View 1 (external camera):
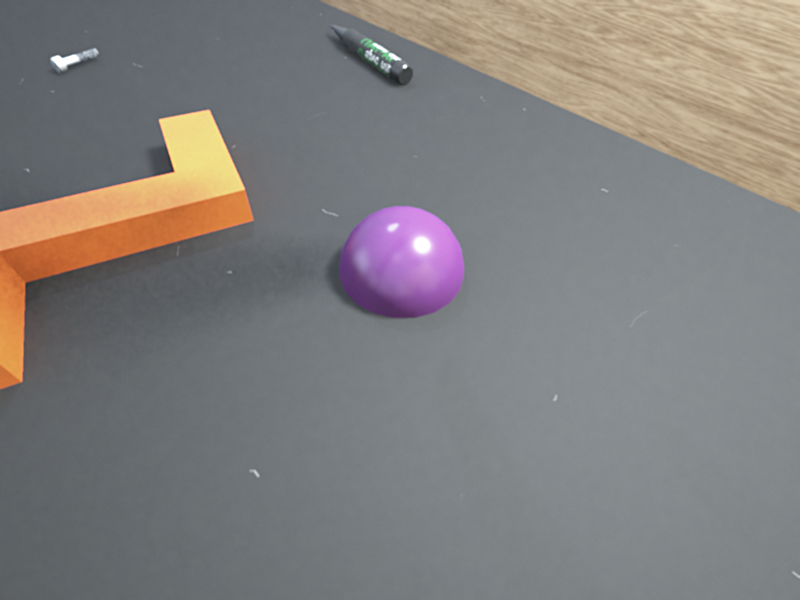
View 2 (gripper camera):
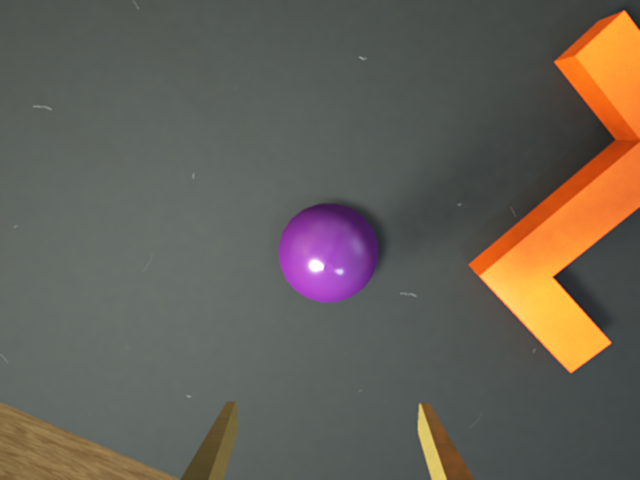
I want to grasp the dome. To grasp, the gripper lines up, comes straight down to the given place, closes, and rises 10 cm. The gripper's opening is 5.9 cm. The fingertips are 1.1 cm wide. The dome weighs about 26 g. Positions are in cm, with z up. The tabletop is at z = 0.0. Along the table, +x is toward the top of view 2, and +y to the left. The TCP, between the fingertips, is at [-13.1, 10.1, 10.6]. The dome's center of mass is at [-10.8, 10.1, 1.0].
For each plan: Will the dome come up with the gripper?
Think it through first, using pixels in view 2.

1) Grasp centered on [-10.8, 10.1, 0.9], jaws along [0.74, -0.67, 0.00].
Open fingertips: [292, 295] and [367, 217]
Their height above the table: 0.9 cm
Way in: clear.
The fingers overlap it by 1.8 cm from their tips.
Width at the pads: 5.1 cm
Once gripped, the pads press on it about 20° from head-on.
Weight: about 26 g
Center of mass: [328, 257], 0.1 cm horizontally from the middle of where it's gripped
The pads can hold that.
Answer: Yes.
